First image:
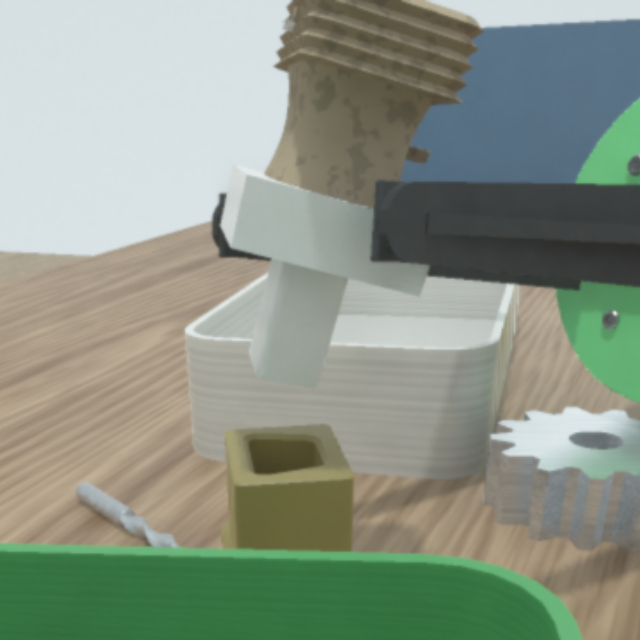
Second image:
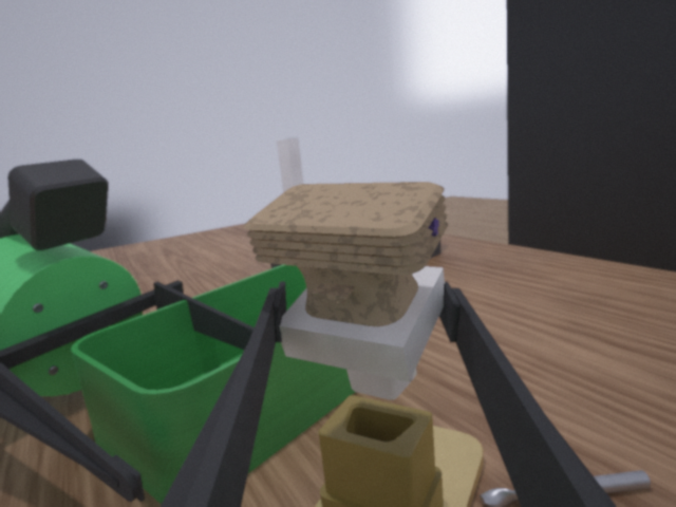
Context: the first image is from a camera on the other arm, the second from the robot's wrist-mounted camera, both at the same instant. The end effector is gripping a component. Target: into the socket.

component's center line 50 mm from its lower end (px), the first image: (357, 84)
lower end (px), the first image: (282, 372)
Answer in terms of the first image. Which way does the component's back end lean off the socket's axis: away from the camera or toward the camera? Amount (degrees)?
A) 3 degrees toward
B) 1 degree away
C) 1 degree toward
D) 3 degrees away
D
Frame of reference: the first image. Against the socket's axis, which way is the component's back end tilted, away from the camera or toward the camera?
away
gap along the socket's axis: 15.2 mm
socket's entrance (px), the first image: (285, 451)
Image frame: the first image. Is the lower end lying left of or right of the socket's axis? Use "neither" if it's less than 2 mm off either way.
neither
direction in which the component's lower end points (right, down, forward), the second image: [0.21, 0.85, 0.48]
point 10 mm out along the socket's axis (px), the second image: (373, 394)
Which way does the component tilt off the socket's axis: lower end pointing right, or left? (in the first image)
left
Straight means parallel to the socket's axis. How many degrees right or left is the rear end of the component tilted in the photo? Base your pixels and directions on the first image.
16° right.
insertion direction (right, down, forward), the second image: [0.10, 0.97, 0.24]
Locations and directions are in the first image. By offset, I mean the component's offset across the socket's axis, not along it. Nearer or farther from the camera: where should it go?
nearer
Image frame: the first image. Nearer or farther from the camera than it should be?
farther
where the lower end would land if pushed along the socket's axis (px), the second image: (384, 423)
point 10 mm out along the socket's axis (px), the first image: (284, 403)
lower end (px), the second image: (380, 381)
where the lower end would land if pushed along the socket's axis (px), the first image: (283, 446)
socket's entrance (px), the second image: (375, 421)
